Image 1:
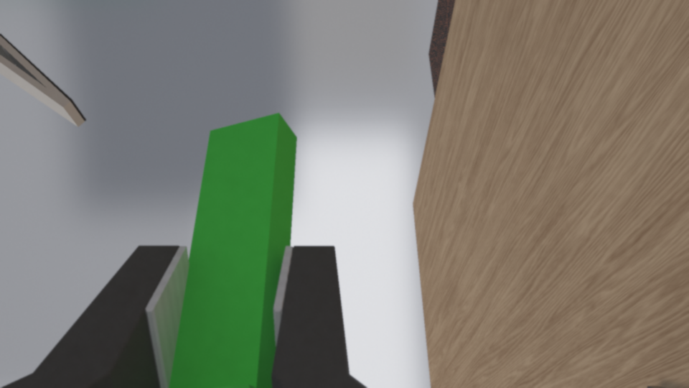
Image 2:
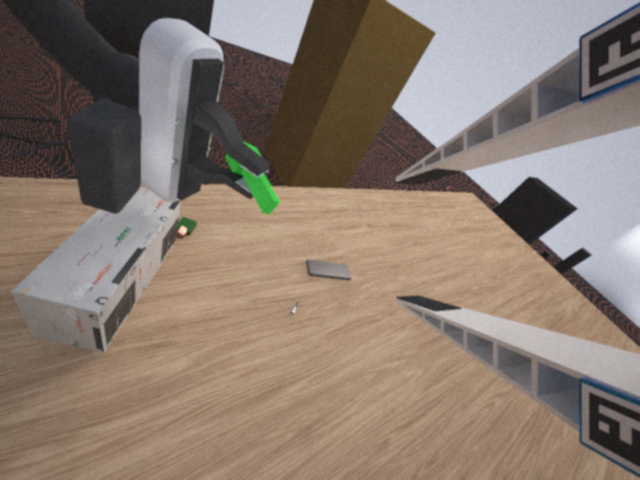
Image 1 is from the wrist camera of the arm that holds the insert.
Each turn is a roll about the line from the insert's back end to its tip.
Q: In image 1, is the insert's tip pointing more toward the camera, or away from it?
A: away
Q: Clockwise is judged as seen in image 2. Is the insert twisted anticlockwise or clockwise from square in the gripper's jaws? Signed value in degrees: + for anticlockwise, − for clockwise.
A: -21
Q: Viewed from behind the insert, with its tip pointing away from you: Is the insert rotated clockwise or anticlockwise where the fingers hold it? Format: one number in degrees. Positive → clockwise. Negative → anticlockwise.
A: -21
